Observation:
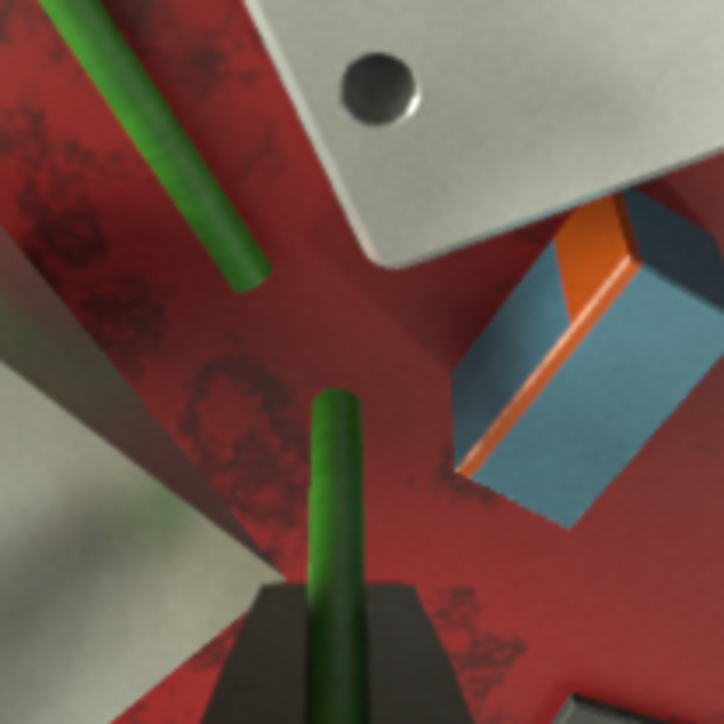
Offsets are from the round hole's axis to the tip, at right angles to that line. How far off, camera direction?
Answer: 41.8 mm too far from the camera.
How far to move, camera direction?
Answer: 41.8 mm toward the camera.
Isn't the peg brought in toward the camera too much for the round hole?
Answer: No
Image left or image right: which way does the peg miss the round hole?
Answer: Image left
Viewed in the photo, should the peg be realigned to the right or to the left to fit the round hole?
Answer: Right
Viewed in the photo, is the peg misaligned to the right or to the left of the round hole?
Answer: Left
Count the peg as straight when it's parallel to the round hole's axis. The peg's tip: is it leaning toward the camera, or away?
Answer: toward
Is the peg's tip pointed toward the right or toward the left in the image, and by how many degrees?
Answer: Toward the left, 2°
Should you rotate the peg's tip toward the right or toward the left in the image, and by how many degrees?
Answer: Toward the right, 2°
